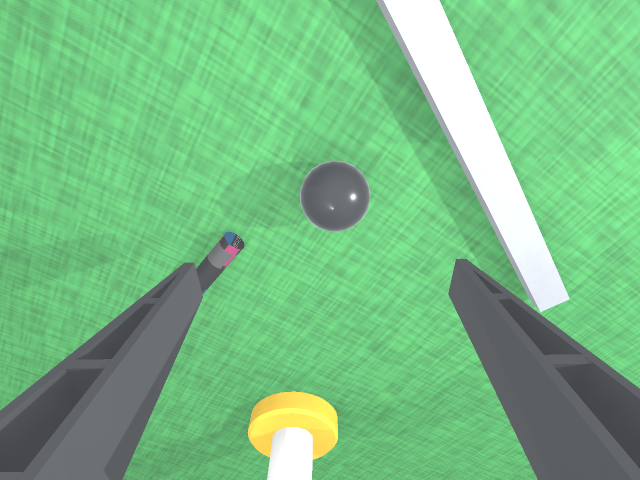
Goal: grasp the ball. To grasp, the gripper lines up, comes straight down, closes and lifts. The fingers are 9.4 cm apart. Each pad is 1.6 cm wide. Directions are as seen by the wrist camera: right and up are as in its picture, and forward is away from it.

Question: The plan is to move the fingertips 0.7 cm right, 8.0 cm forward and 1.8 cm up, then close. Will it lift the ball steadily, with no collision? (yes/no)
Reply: no

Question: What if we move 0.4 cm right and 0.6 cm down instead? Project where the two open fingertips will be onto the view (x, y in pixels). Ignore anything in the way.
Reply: [210, 296] and [463, 293]

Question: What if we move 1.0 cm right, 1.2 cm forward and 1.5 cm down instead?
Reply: [235, 312] and [464, 309]

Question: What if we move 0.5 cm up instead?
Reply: [198, 266] and [451, 263]
